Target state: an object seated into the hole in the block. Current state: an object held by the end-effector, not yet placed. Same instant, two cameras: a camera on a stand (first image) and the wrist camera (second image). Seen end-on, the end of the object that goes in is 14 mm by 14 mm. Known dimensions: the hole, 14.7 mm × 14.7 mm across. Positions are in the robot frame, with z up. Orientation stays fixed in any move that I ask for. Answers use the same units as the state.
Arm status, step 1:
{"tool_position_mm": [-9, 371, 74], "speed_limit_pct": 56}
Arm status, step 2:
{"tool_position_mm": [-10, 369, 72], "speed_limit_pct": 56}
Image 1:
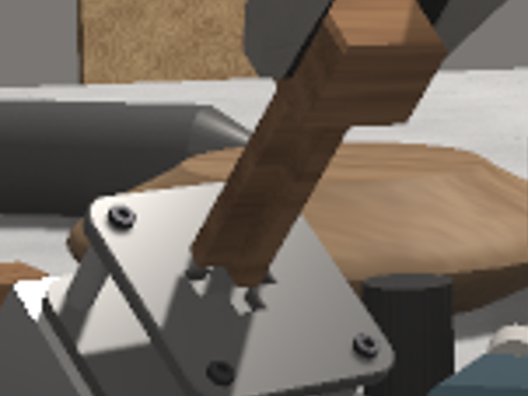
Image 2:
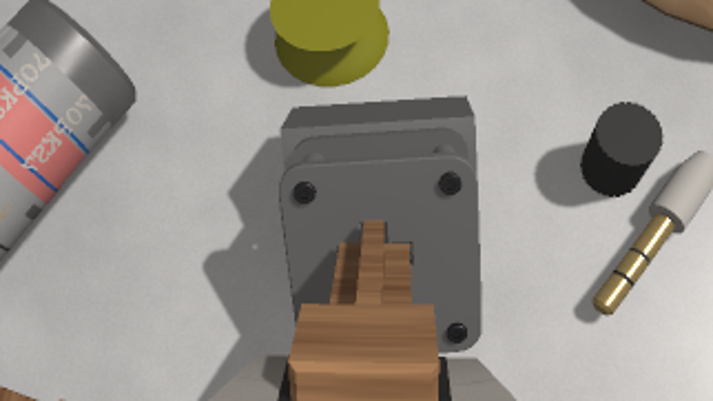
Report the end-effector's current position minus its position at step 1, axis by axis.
[-1, -2, -2]
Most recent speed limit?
56%
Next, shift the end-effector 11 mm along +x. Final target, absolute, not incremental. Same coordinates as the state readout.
[1, 369, 72]
